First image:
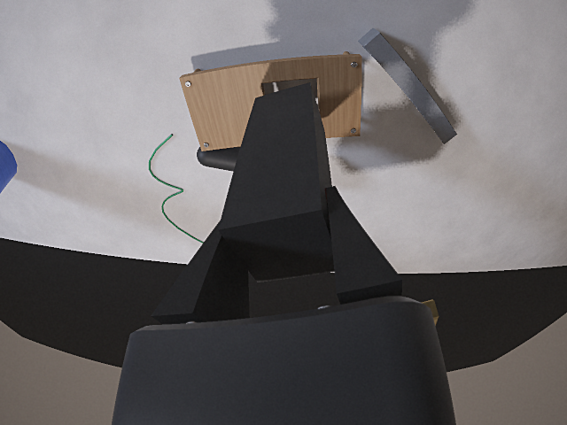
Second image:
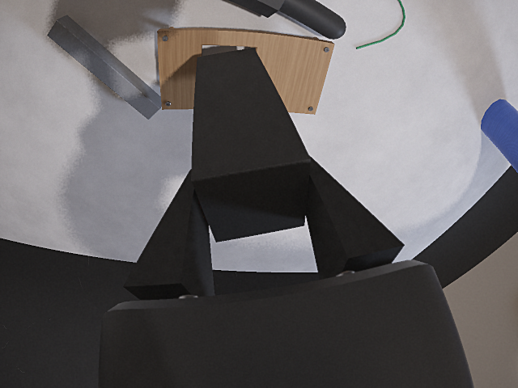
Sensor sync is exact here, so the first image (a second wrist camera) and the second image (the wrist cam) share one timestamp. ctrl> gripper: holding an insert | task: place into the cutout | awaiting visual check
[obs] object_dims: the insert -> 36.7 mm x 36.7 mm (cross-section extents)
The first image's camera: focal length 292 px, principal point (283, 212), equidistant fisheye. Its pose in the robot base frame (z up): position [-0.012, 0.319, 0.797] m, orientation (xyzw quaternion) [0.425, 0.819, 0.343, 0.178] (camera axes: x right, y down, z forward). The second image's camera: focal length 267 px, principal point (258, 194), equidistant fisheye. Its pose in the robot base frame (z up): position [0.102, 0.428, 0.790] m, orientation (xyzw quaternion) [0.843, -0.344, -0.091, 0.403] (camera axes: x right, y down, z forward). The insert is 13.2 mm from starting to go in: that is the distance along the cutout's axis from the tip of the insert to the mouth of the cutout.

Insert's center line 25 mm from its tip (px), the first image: (290, 132)
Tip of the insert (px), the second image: (229, 77)
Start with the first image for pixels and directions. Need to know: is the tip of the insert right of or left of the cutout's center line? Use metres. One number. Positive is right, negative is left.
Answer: -0.001
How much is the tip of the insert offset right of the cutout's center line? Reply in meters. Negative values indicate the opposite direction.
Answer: -0.001
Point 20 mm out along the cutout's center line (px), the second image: (227, 81)
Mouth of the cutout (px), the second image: (227, 70)
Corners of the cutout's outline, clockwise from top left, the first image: (262, 84), (317, 78), (320, 125), (269, 130)
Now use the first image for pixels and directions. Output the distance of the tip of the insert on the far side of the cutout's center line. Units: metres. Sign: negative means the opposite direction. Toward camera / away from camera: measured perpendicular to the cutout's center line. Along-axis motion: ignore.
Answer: 0.000
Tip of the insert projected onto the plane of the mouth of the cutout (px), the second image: (228, 70)
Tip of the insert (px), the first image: (291, 114)
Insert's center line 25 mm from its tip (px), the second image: (232, 93)
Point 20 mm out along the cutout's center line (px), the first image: (293, 118)
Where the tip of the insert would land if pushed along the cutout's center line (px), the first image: (290, 105)
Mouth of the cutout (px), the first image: (292, 105)
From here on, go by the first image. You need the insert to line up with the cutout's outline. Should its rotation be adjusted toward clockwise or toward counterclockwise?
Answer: It should be adjusted toward clockwise.
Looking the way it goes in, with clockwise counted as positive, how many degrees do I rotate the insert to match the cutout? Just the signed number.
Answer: +12
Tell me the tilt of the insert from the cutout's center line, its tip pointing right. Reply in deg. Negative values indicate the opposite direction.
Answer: 3
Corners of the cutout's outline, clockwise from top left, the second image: (201, 45), (256, 47), (250, 93), (200, 92)
